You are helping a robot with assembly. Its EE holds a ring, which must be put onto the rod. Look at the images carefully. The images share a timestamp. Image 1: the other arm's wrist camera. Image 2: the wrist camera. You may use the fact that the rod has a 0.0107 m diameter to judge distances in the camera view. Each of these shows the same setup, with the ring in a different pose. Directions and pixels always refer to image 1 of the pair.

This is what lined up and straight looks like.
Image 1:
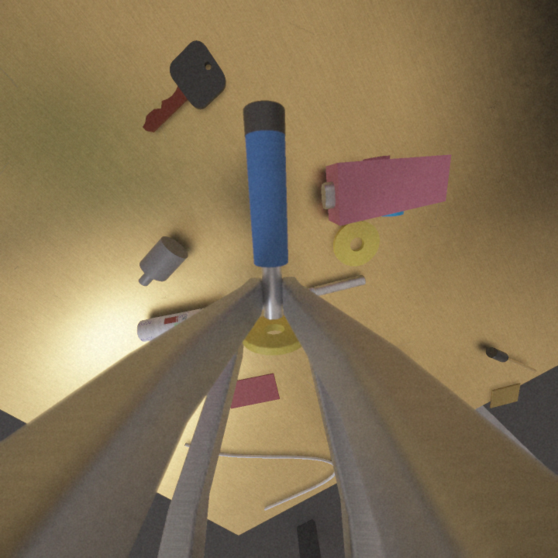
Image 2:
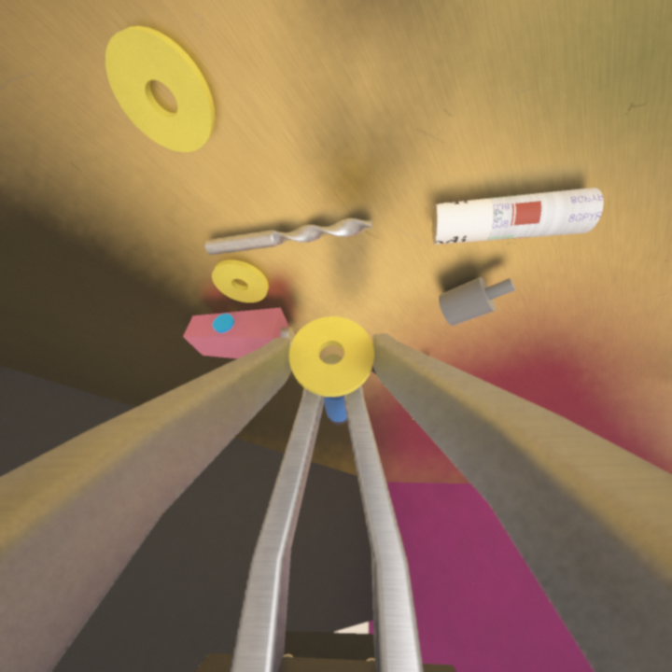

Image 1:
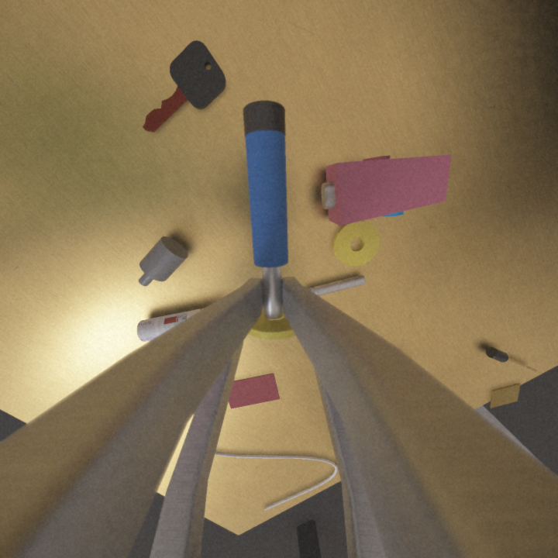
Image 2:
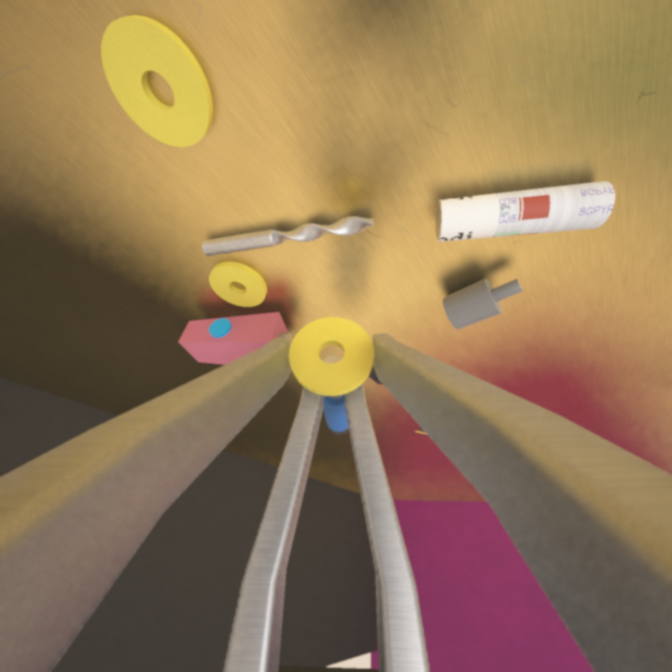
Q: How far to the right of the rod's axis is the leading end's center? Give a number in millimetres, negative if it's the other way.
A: 0.6

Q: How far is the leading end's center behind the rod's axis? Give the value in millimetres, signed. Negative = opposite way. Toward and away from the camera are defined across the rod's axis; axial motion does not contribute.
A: 3.7

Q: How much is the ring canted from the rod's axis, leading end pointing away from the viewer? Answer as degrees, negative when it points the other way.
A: 0
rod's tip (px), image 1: x=273, y=314
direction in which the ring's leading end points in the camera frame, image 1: [-0.04, -0.96, -0.29]

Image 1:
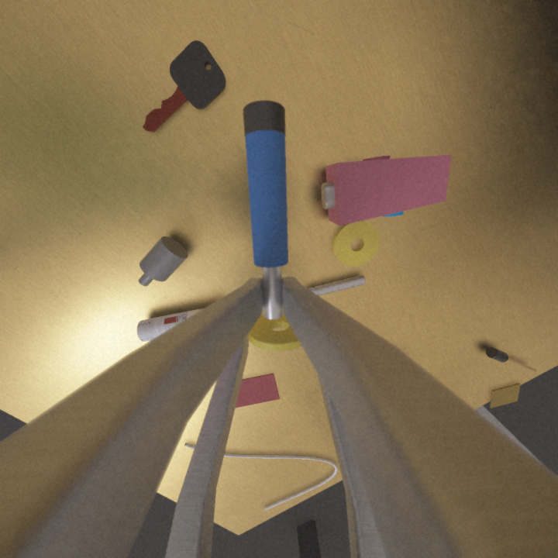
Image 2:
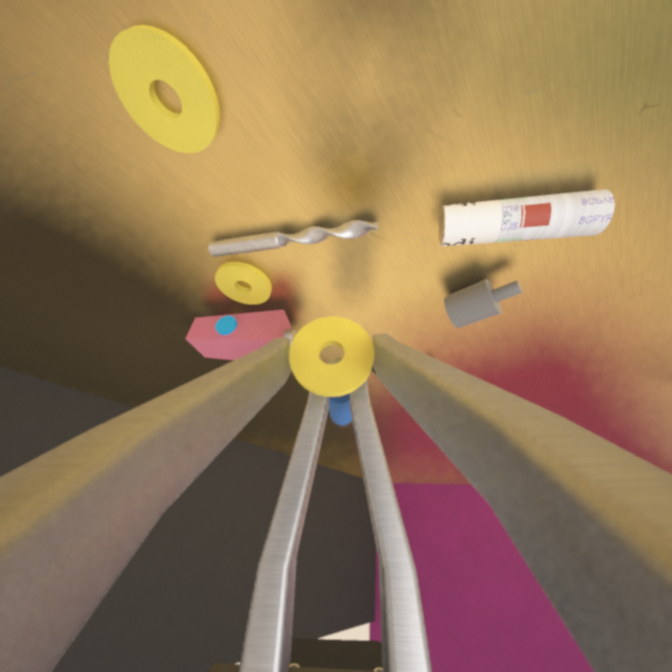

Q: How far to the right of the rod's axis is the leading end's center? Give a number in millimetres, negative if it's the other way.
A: 2.9

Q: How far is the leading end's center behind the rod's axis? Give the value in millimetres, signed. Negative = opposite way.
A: 2.2

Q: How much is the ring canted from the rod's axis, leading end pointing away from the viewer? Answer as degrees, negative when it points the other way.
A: 0
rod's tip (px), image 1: x=273, y=314
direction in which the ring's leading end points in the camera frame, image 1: [-0.04, -0.96, -0.29]

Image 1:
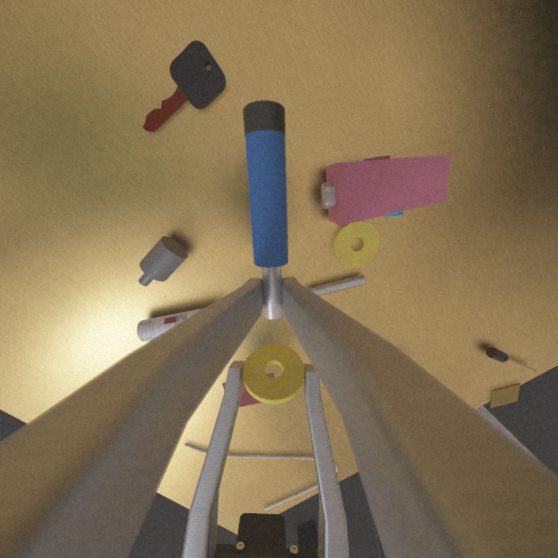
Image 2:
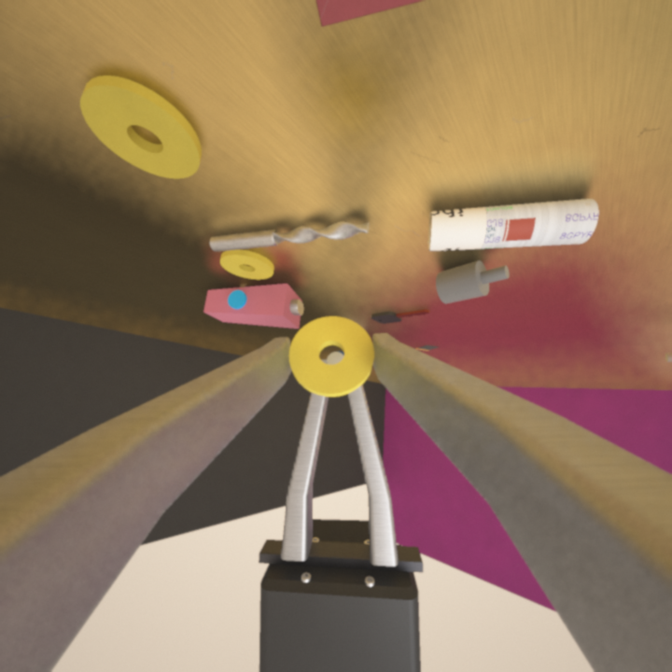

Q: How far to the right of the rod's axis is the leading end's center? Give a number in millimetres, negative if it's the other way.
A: -1.4

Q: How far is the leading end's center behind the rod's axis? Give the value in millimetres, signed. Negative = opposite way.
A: -0.3

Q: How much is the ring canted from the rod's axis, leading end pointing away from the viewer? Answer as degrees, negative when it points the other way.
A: -20
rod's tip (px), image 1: x=273, y=314
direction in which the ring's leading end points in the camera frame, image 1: [0.02, -0.80, -0.59]

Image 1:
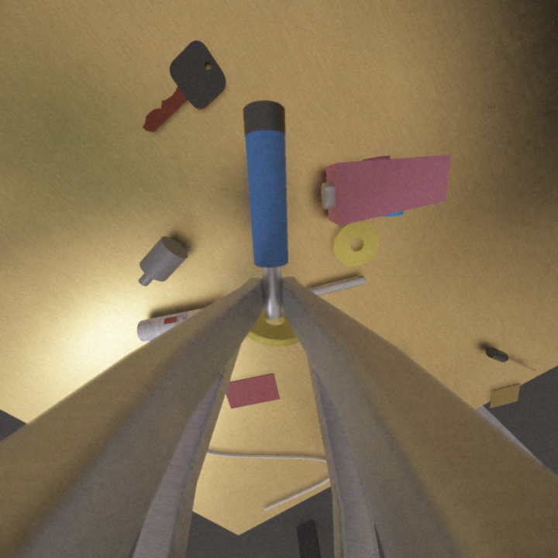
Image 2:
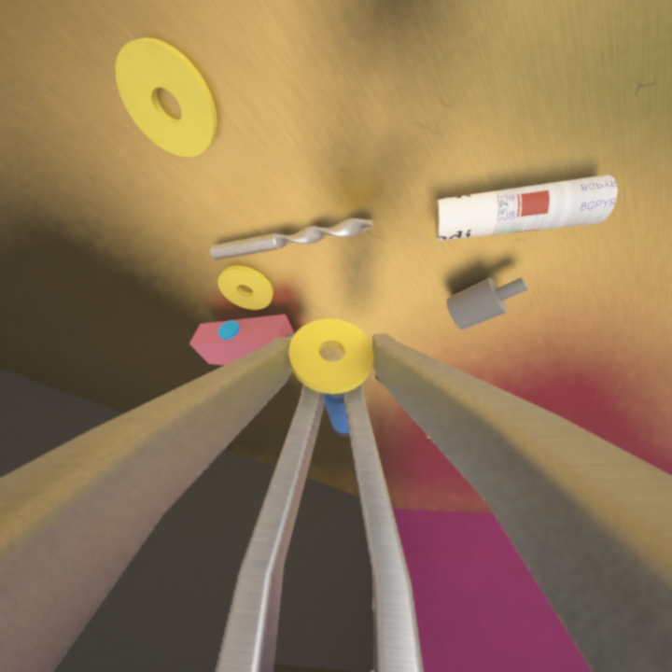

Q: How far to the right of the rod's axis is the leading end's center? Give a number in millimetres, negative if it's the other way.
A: 0.2

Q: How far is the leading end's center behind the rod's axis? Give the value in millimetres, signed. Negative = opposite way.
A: 2.1

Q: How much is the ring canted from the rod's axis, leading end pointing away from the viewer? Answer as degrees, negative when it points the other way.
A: -6
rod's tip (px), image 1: x=273, y=314
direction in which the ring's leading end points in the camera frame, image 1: [0.13, -0.92, -0.38]

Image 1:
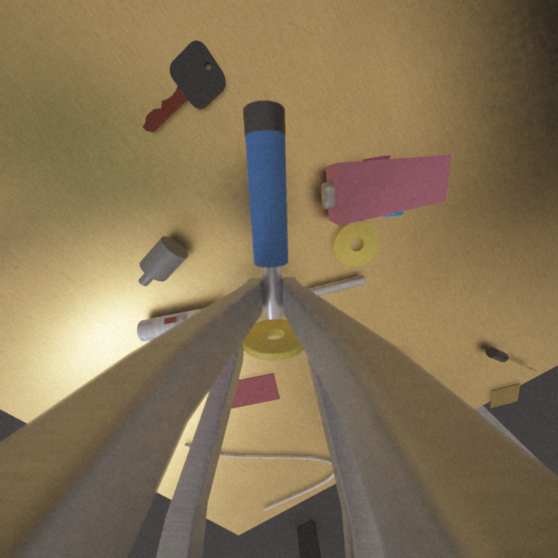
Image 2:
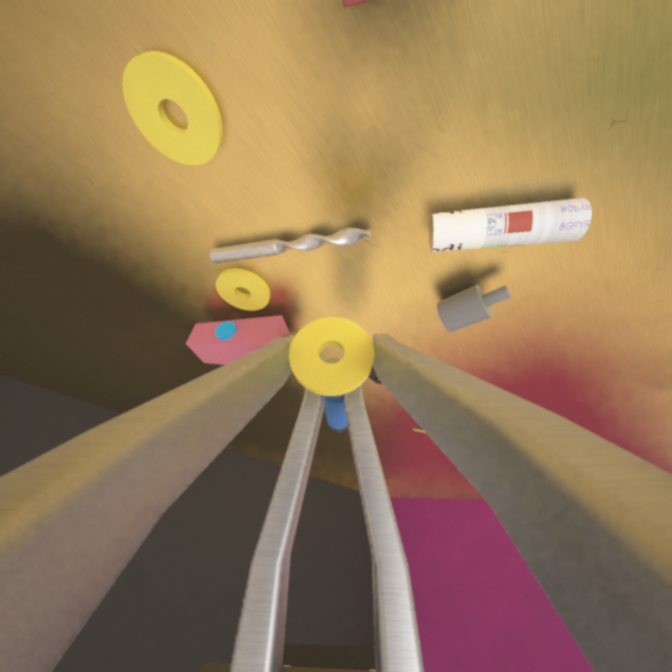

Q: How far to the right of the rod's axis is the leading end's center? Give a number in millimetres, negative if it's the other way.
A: 0.0

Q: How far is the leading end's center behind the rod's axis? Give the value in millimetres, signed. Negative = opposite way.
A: 0.1

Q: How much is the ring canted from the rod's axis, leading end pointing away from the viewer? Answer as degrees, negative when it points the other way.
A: 0
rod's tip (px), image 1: x=273, y=314
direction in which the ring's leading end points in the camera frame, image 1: [-0.04, -0.95, -0.30]
